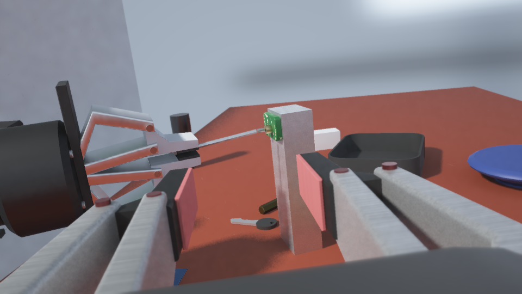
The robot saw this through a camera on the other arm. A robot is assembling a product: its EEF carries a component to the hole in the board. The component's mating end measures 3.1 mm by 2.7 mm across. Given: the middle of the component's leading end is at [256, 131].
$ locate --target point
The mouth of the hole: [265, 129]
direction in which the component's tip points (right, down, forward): [0.91, -0.25, 0.34]
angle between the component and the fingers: 4°
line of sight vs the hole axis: 75°
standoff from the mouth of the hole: 7.5 mm
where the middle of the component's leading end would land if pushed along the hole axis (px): [265, 129]
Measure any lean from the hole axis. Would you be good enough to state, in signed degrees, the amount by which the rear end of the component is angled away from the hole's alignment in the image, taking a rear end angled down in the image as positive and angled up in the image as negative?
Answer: +5°
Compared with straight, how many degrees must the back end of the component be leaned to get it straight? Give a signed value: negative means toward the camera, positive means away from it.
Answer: +7°
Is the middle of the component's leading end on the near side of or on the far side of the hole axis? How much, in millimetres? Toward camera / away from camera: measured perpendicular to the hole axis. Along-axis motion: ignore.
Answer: Unclear from this view: probably between 2.0 mm to the near side and 11.0 mm to the far side. A closer look or another angle would help.
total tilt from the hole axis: 8°
